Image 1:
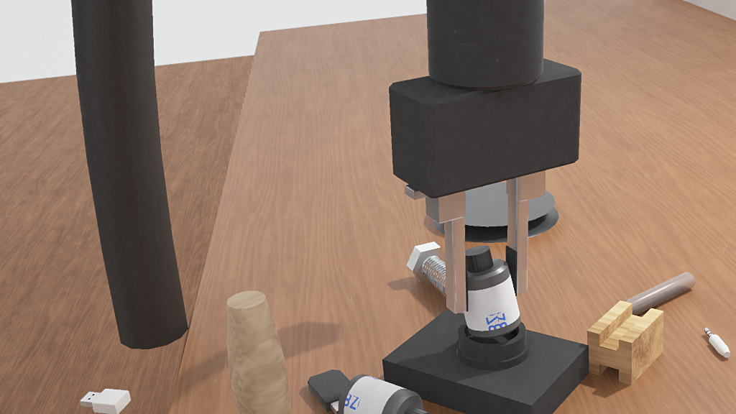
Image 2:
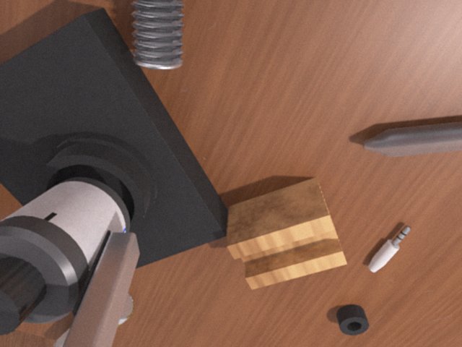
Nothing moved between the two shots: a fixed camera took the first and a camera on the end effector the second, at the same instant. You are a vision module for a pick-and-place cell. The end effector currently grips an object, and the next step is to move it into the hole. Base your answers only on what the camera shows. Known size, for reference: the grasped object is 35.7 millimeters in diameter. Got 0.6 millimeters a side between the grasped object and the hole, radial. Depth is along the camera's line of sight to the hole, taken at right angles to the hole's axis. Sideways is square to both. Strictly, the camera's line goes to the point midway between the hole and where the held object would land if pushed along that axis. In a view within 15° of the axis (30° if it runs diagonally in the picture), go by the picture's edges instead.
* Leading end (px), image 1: (495, 327)
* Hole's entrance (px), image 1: (491, 330)
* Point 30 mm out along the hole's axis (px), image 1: (489, 290)
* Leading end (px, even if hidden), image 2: (90, 215)
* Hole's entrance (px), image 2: (90, 202)
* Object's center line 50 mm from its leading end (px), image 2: (4, 295)
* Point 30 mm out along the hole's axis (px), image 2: (58, 253)
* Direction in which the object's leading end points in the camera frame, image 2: [0.12, -0.35, 0.93]
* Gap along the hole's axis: 3 mm
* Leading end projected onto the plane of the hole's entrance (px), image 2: (93, 210)
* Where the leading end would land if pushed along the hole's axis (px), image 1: (495, 332)
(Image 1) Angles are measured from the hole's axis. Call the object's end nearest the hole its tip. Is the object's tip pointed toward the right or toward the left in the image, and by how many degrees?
Toward the right, 10°
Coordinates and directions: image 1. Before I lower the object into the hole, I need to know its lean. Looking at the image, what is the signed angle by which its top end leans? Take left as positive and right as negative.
10°
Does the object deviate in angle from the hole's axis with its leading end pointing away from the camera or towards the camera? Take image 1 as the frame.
Towards
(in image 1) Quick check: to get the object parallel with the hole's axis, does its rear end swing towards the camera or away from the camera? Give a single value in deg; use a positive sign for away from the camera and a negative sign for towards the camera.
-6
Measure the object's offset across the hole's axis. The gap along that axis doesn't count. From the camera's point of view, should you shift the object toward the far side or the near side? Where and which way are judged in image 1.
The far side
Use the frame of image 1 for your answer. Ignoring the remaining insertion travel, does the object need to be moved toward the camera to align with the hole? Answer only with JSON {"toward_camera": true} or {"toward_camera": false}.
{"toward_camera": false}
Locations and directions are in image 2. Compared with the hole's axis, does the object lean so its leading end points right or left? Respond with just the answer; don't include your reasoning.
Right
